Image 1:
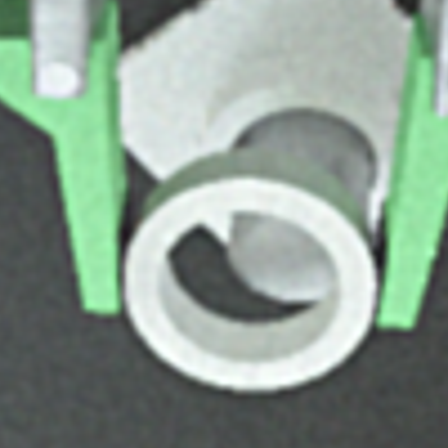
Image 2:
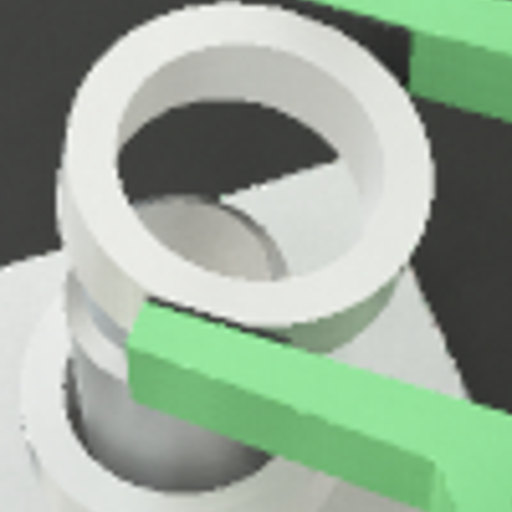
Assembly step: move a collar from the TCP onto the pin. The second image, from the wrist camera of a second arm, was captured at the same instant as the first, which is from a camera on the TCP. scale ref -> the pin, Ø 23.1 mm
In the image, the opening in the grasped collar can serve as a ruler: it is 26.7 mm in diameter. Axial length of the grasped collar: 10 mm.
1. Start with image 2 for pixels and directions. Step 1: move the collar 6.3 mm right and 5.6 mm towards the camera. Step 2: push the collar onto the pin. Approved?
Not yet. That move goes the wrong way. Swing the collar's rear end 10° left and 2° away from the camera, pivoting on its leading end. Move the collar 6.3 mm left and 5.6 mm towards the camera. Then guide it straight on.
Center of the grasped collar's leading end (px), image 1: [253, 253]
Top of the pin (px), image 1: [301, 258]
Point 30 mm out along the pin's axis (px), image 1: [300, 408]
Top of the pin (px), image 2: [176, 281]
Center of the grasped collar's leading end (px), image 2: [234, 212]
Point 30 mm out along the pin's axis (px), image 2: [162, 111]
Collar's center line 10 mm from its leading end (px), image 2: [250, 160]
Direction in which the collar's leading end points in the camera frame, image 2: [-0.13, 0.38, 0.92]
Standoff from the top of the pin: 3.4 mm
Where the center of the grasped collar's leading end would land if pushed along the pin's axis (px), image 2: [235, 230]
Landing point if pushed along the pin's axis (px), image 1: [254, 238]
